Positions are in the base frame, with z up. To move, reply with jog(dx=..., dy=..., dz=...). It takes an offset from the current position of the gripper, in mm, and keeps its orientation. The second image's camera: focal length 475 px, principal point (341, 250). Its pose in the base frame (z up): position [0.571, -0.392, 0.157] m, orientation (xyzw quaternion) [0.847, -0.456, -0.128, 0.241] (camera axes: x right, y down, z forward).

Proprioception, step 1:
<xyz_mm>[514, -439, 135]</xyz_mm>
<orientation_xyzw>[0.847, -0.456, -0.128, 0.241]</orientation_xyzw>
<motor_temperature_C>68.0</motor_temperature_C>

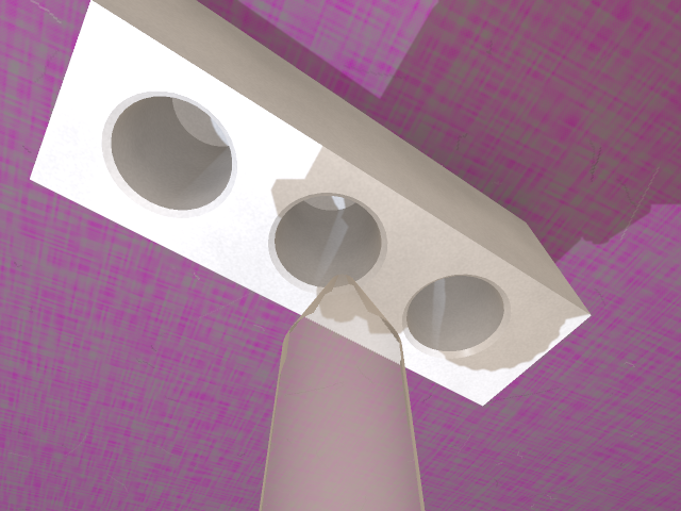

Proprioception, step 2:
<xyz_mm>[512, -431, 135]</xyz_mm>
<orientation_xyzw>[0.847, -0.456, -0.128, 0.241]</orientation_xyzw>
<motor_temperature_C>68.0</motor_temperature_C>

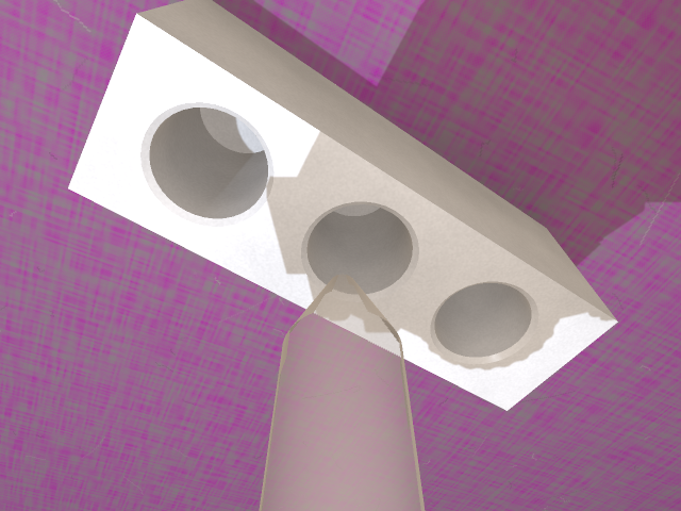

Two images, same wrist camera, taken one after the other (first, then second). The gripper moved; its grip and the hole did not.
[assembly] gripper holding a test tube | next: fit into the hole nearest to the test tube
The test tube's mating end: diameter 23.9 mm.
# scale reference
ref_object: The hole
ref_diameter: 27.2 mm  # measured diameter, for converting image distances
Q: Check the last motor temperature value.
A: 68.0 C
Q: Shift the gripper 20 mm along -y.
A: jog(dx=0, dy=-20, dz=0)
